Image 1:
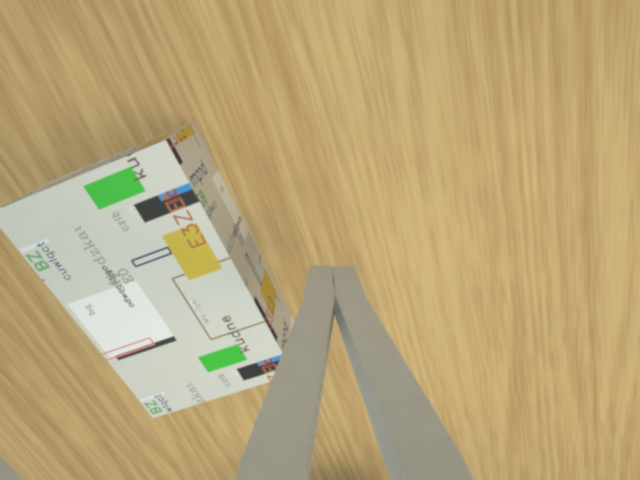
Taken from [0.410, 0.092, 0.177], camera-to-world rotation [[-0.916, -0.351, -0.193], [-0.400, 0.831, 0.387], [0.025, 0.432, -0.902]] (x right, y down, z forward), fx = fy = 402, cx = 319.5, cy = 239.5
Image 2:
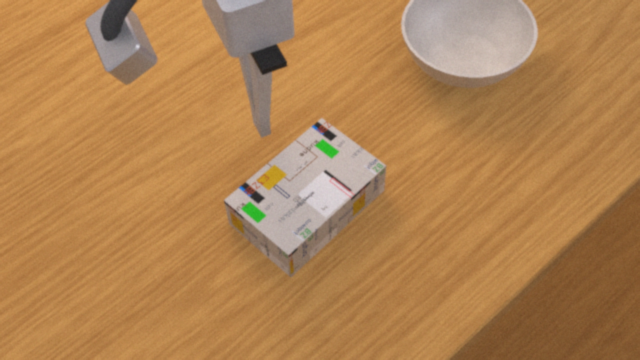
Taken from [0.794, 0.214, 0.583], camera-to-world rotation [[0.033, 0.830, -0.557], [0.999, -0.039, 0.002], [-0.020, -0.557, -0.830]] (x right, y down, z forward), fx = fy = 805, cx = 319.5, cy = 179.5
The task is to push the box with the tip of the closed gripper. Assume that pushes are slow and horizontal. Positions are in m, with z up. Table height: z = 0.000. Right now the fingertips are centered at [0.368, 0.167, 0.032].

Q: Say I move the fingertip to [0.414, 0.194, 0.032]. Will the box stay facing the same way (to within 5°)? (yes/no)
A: yes

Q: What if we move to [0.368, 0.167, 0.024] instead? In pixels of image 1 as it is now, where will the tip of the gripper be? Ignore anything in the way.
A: [329, 266]

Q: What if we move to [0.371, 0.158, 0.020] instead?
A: [333, 241]
